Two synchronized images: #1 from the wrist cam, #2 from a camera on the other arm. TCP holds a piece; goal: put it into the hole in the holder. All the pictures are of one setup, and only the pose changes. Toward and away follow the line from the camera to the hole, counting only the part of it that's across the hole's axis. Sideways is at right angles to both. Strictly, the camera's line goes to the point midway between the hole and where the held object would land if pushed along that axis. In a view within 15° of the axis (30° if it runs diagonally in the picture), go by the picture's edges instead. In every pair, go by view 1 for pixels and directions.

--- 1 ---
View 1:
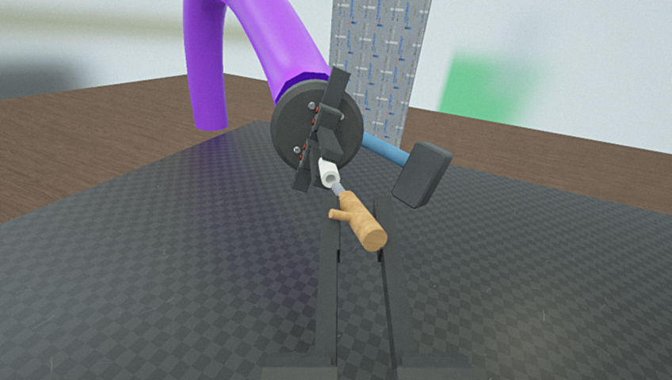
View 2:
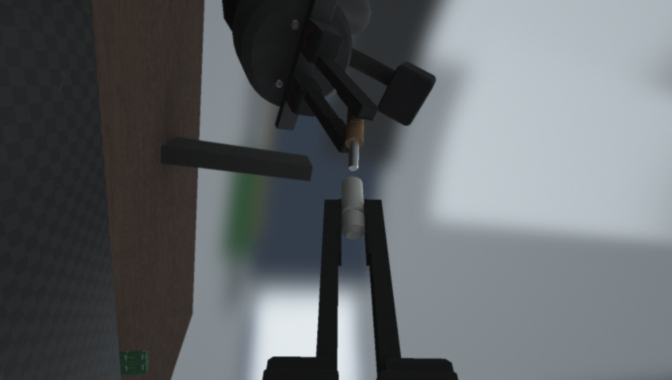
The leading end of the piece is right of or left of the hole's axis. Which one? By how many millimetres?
1.3 mm right
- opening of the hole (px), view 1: x=330, y=179
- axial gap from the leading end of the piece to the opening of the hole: 7.6 mm

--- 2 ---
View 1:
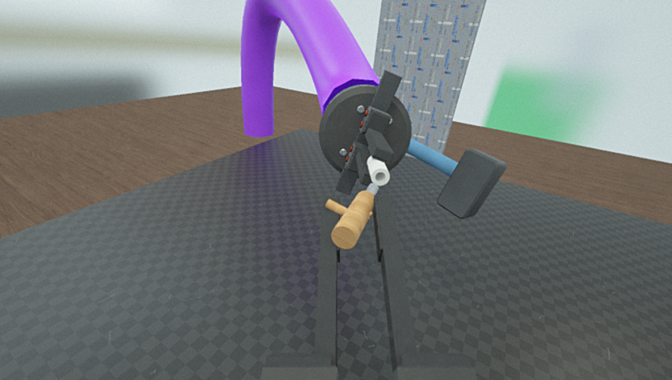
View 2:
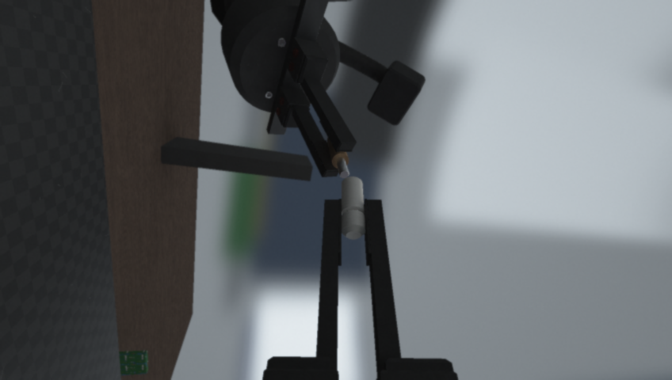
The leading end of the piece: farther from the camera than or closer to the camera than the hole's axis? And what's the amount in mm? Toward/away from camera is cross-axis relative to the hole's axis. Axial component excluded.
0.4 mm farther
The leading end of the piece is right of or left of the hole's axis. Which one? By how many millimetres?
4.0 mm left
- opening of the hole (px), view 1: x=380, y=177
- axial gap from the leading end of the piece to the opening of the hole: 8.0 mm

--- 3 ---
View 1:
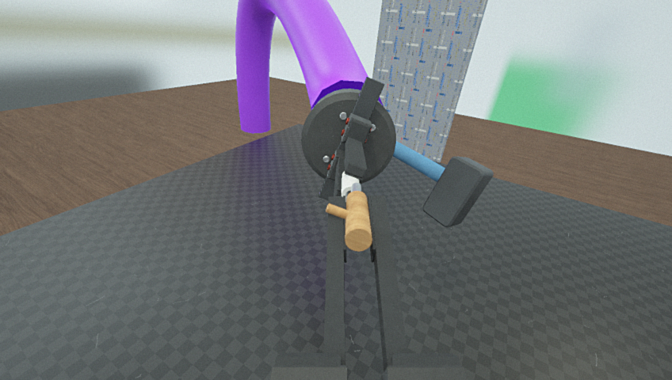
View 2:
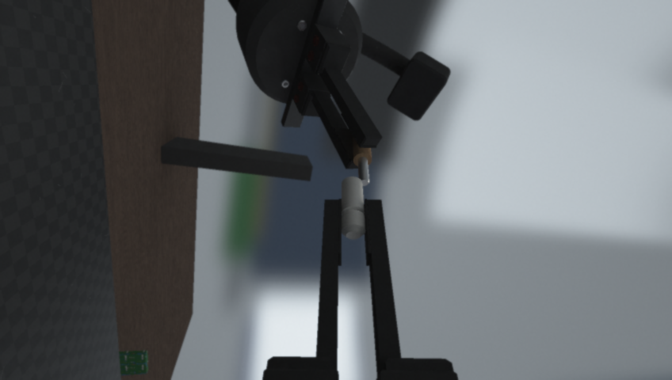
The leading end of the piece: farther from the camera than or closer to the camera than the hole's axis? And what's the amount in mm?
4.2 mm closer
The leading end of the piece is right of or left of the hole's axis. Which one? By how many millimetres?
2.5 mm right
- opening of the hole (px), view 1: x=350, y=195
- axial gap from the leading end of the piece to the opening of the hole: 0.2 mm

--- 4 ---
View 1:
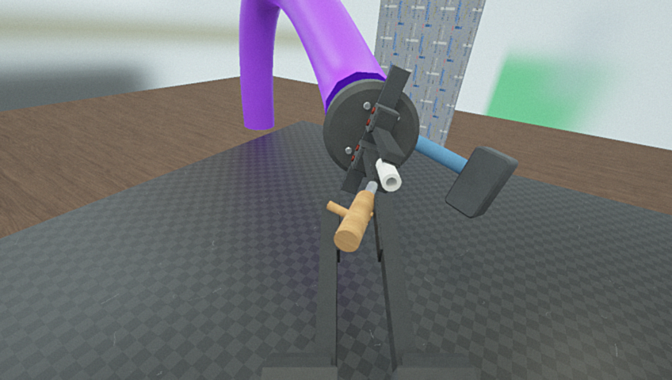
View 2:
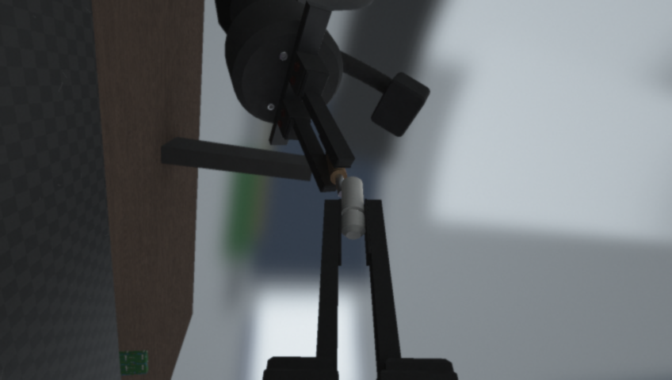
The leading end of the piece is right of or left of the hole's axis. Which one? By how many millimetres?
7.8 mm left
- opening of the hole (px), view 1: x=391, y=182
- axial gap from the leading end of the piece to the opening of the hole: 0.9 mm

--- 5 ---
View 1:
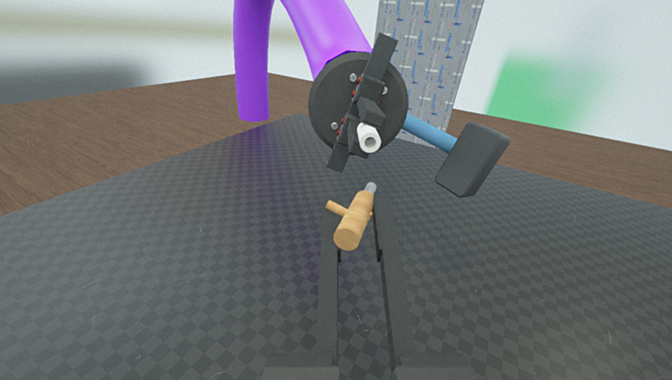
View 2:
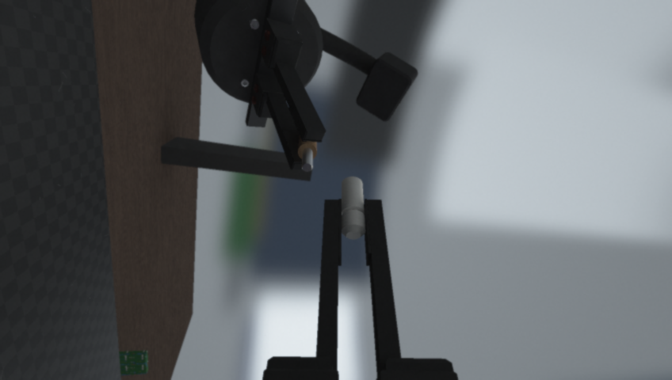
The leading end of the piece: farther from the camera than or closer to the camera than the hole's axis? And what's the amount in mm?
18.6 mm farther
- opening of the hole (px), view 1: x=370, y=142
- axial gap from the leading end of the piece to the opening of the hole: 0.6 mm
